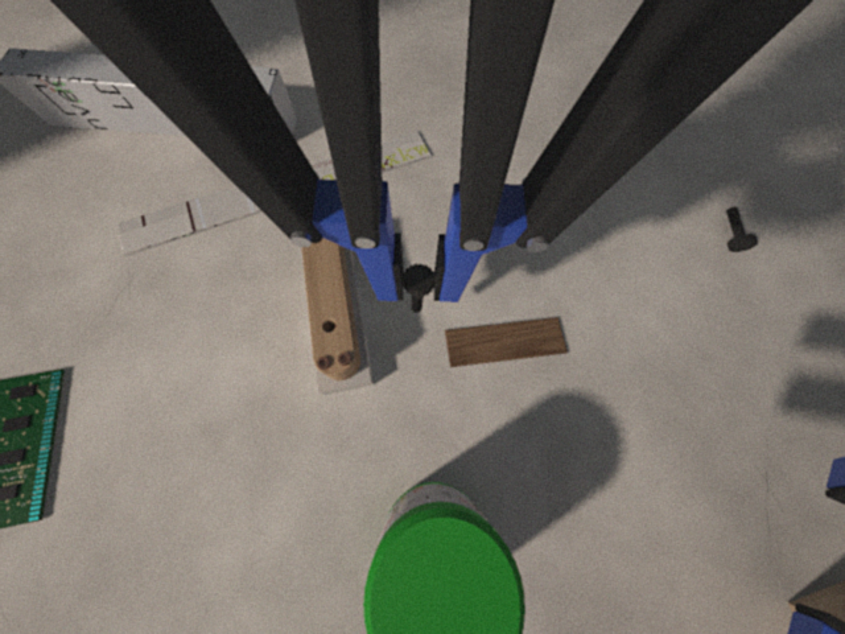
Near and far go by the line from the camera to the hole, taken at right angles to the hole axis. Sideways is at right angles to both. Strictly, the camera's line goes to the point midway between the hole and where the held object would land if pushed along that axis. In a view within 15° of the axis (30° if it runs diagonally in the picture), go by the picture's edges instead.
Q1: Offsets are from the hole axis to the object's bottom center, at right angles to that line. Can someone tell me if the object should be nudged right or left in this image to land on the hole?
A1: It should be nudged left.

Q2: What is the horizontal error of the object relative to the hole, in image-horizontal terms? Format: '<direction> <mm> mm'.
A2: right 36.9 mm

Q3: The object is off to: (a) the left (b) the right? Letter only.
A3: b

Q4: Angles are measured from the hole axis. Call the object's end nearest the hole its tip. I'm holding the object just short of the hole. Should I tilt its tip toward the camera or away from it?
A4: Away from the camera.

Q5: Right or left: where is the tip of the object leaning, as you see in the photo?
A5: left

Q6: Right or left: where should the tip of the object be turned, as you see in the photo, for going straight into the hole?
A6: right

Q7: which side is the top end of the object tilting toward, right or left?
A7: right
